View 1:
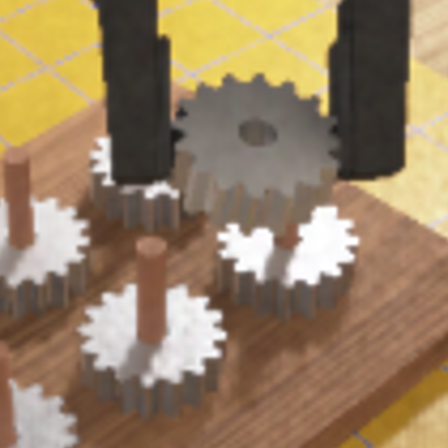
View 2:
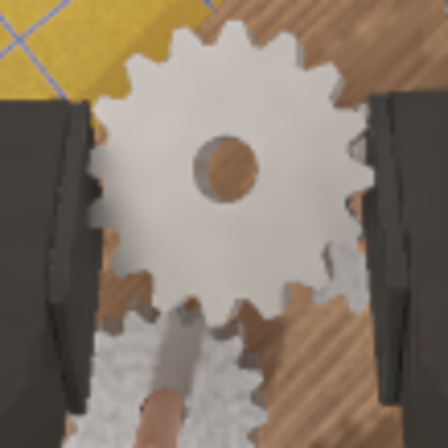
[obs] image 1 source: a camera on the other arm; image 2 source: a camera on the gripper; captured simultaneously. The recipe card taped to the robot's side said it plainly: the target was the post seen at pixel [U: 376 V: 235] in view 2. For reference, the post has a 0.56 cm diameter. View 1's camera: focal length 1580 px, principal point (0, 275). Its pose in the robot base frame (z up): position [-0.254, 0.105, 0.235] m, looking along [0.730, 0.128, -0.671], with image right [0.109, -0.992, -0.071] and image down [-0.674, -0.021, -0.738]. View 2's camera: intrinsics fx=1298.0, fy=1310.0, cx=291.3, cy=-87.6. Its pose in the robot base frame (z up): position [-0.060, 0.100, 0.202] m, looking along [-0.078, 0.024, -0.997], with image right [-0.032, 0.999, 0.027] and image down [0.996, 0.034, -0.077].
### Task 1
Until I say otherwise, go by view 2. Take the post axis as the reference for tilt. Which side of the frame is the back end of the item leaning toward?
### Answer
Left

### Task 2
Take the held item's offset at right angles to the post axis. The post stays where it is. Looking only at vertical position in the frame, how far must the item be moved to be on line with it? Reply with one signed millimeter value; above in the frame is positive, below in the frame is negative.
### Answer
-11 mm

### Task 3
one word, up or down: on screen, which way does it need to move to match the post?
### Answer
down

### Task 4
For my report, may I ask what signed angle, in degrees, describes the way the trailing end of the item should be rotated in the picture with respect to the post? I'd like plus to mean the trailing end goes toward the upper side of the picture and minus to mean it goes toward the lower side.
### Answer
-8°

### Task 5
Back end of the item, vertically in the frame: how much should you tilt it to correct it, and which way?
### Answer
8°, down

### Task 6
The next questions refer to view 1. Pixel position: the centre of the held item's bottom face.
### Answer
(248, 173)

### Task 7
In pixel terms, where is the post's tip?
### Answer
(151, 245)

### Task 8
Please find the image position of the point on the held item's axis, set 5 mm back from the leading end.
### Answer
(253, 152)

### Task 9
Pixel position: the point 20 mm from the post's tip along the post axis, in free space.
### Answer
(150, 160)

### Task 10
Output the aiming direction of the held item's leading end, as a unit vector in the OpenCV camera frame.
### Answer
[-0.04, 0.64, 0.77]

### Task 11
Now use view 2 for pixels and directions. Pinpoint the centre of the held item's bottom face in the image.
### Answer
(238, 170)

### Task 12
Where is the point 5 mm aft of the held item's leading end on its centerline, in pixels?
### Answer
(231, 170)

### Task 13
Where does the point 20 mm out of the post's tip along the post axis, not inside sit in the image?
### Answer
(393, 267)

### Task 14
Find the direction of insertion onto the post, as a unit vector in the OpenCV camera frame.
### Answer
[-0.03, 0.08, 1.00]

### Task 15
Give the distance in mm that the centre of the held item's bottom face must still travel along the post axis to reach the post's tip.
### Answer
25 mm

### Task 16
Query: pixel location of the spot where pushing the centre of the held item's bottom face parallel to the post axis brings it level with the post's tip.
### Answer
(241, 145)

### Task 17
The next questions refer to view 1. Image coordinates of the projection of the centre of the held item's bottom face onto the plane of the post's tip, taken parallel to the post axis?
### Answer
(243, 286)

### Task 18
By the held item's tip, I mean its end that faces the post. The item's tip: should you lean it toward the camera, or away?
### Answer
toward

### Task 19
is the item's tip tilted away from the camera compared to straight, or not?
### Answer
yes
